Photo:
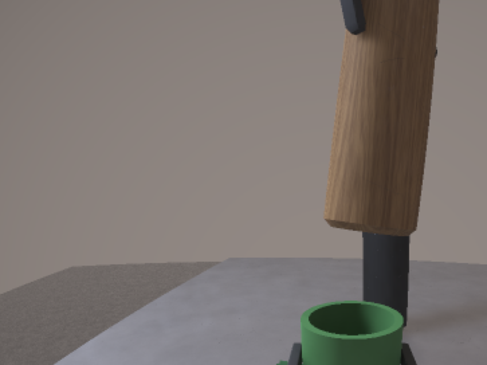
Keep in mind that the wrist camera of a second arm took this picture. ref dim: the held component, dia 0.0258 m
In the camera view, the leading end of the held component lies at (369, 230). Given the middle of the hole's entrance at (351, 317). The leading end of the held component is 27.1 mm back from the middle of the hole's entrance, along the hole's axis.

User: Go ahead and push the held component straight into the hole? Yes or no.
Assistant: No. Swing the held component's tail end 6° left and 5° towards the camera, pivoting on its tip. Move the held component 4.6 mm left and 2.8 mm away from the camera. Then slide it straight in.
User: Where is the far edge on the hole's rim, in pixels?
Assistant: (352, 303)
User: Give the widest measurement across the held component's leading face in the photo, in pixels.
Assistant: 79
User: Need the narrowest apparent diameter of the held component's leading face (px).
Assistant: 4
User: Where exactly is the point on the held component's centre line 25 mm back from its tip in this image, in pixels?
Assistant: (379, 142)
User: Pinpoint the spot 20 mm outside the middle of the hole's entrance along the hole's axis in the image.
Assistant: (352, 252)
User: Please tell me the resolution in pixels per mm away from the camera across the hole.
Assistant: 1.2
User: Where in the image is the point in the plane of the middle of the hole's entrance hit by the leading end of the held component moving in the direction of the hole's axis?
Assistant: (367, 321)
